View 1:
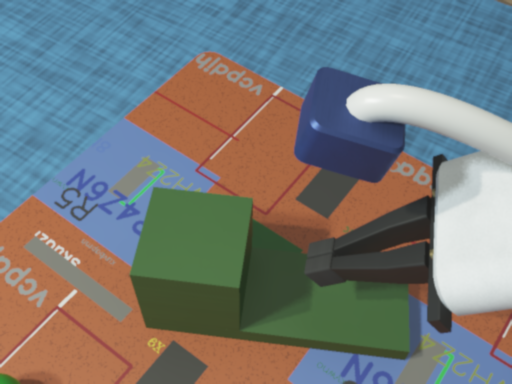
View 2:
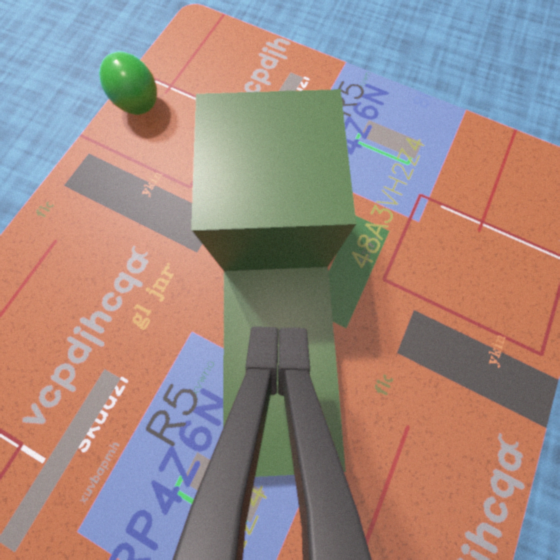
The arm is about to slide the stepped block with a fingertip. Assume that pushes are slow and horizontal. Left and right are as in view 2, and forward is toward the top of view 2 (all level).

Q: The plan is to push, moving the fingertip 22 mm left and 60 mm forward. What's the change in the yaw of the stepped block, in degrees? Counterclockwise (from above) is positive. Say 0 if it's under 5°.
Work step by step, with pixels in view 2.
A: The push goes from (278, 341) to (225, 195).
In view 2, it goes mostly up.
The center of mass is at (274, 244). Projected to the push's height, it's at (274, 224).
The push's line passes left of the center of mass.
Pushing up, left of the center of mass, turns it clockwise.
Answer: -10
